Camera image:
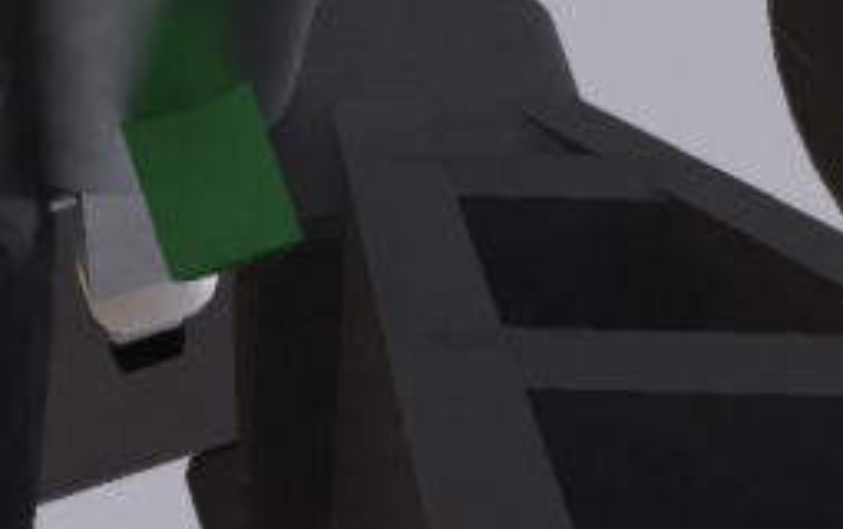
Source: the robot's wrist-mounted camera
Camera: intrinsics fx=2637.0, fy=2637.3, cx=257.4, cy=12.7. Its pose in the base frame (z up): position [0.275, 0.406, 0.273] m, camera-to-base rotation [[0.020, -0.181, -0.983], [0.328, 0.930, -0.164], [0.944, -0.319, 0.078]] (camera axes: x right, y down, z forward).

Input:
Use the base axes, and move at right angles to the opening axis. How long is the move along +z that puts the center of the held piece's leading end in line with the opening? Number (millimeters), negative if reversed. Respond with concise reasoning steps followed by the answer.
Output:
Move right ≈ 0.2 mm, along [-0.02, 0.33, 0.94]
Move toward the bottom of the picture ≈ -0.1 mm, along [0.01, 0.94, -0.33]
z: 0.2 × 0.94 + -0.1 × -0.33 = 0.2 mm
Answer: 0.2
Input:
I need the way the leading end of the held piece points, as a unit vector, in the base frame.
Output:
[-1.00, 0.07, -0.05]
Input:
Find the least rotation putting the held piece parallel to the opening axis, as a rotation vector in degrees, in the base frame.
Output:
[0, 2, 4]
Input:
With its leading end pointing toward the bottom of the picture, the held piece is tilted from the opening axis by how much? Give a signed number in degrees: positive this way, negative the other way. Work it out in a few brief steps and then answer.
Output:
Leading end at x=145, y=321
50 mm back along its center line: x=152, y=65
If it were straight, that would be at x=147, y=196
The difference has a component of 131.2 px toward the top of the picture
At about 33.17 px/mm, that's 131.2 / 33.17 = 4.0 mm
Its back end leans asin(4.0 / 50) = 5° that way, so its leading end points toward the bottom of the picture
Answer: 5
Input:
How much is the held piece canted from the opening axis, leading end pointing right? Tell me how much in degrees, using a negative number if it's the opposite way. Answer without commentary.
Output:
0
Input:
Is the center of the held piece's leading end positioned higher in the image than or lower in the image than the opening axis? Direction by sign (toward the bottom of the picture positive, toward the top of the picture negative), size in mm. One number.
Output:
0.1
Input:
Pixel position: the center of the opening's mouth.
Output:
x=148, y=348
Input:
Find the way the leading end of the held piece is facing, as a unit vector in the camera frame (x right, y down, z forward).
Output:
[-0.05, 0.27, 0.96]
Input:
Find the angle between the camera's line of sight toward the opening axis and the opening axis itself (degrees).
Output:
4
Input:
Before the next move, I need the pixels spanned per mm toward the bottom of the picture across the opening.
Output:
17.7
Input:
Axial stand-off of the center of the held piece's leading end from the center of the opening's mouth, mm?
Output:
Can't tell exactly from nearly end-on: about 17 to 33 mm. A look from the side would help.
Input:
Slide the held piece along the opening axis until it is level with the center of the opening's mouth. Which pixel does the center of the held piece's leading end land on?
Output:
x=144, y=350
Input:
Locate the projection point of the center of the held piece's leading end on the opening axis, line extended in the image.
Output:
x=149, y=318
